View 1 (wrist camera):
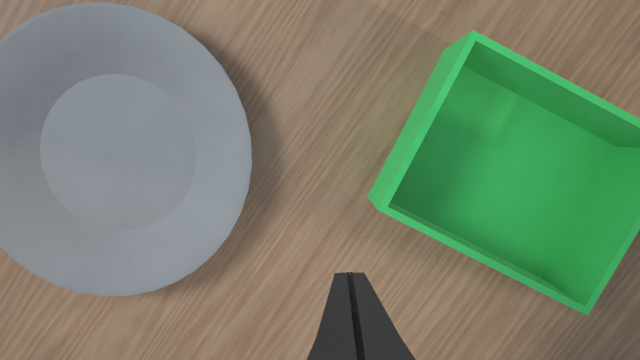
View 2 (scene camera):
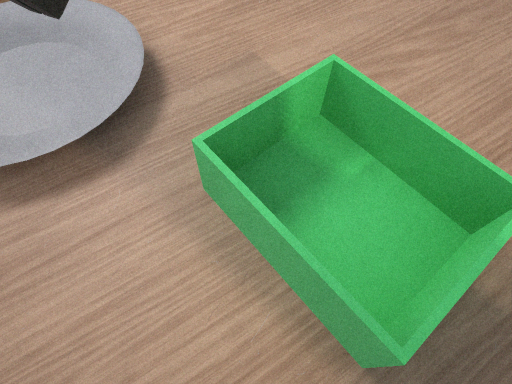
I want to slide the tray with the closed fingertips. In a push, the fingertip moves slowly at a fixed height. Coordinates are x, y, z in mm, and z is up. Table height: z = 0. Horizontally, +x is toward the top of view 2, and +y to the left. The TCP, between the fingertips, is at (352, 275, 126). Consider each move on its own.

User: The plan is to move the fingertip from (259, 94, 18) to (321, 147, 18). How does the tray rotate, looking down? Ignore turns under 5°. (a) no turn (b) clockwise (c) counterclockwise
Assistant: a

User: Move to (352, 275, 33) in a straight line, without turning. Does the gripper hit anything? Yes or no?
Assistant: No

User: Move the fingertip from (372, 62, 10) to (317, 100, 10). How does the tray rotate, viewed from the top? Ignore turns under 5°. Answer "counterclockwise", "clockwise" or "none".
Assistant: clockwise
